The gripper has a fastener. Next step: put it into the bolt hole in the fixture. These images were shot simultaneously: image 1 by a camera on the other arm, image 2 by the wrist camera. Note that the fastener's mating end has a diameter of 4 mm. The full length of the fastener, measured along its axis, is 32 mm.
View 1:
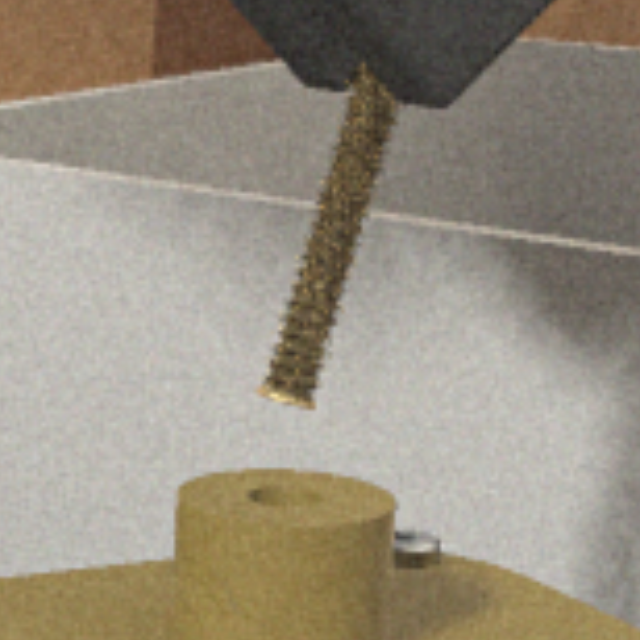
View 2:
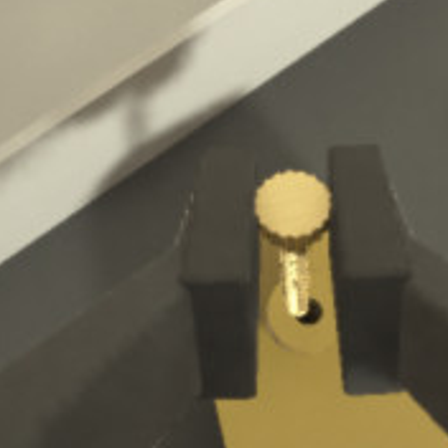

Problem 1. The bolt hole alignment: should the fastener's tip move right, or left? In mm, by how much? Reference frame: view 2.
right, 2.4 mm

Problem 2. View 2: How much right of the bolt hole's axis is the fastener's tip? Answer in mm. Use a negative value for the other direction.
-2.4

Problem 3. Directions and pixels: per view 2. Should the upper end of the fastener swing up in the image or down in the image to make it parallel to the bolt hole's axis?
down

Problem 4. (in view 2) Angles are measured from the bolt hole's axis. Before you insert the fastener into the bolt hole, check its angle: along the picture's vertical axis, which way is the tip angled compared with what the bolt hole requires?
Down

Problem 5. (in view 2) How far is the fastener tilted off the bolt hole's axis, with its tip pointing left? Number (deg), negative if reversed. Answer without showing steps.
-5

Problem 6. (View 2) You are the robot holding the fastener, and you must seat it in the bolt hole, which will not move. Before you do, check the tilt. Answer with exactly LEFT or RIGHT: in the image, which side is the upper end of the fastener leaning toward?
LEFT
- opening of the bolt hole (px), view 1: (285, 496)
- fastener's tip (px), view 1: (284, 401)
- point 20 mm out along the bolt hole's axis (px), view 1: (301, 166)
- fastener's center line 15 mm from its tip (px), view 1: (356, 161)
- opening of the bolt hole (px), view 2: (308, 311)
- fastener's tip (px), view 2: (296, 305)
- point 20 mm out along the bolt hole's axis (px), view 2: (320, 295)
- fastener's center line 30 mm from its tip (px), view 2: (292, 212)
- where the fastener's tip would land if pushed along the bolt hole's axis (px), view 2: (293, 308)
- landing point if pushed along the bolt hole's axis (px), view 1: (280, 486)
